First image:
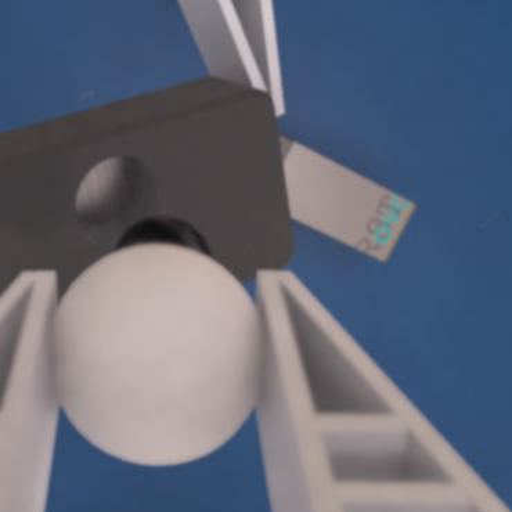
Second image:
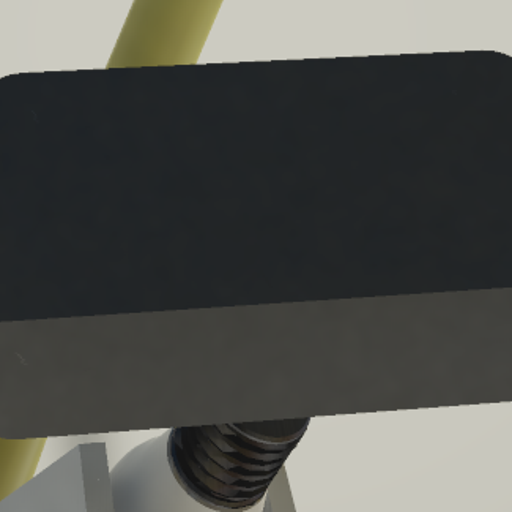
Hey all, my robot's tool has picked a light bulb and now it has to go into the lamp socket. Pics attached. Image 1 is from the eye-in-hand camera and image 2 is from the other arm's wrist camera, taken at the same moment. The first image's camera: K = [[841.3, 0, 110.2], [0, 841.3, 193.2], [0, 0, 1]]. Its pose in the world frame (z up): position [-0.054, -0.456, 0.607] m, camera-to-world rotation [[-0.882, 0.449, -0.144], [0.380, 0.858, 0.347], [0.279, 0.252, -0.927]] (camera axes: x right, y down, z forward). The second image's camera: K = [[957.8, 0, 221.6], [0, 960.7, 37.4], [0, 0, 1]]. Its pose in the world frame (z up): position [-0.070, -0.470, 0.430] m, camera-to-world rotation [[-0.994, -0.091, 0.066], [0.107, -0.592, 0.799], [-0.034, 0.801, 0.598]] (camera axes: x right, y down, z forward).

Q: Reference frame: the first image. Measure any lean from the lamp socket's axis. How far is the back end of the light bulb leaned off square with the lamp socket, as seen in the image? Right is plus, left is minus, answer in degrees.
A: -22°

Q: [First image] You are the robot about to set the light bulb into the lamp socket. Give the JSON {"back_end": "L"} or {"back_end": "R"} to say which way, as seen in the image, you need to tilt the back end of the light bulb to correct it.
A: {"back_end": "R"}

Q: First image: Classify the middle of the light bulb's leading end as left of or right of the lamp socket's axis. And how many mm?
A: 0 mm

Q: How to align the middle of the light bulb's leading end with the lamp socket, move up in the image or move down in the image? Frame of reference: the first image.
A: Up

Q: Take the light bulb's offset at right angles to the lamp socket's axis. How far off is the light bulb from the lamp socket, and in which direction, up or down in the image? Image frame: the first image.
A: 3 mm down
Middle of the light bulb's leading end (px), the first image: (162, 261)
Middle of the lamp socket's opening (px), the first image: (122, 203)
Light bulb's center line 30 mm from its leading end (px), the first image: (154, 379)
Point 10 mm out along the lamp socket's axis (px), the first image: (147, 223)
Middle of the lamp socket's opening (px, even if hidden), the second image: (279, 321)
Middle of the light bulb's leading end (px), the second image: (261, 390)
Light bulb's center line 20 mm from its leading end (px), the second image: (192, 502)
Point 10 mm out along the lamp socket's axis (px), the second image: (274, 385)
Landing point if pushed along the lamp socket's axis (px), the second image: (267, 294)
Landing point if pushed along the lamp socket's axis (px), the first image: (121, 225)

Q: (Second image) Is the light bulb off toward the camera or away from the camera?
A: away from the camera

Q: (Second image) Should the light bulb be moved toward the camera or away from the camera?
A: toward the camera
